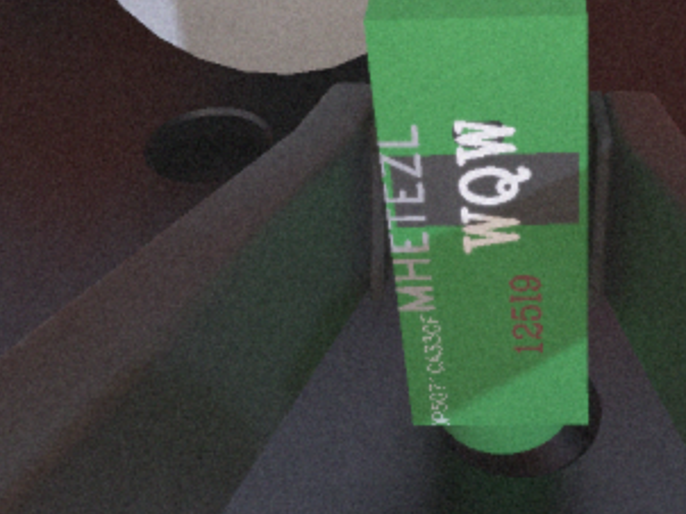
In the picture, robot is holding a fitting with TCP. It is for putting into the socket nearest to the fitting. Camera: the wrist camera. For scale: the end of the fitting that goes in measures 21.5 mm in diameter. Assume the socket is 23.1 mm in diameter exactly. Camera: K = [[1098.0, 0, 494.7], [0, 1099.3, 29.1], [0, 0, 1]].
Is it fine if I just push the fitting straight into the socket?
Not yet. Swing the fitting's tail end 4° right, pivoting on its tip. Move the fitting 2 mm right. Then push it straight in.
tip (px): (504, 396)
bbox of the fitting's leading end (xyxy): [436, 344, 572, 453]
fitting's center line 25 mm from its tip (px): (497, 270)
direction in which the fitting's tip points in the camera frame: [0.04, 0.86, 0.51]
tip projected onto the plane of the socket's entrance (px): (504, 405)
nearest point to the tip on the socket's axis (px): (518, 396)
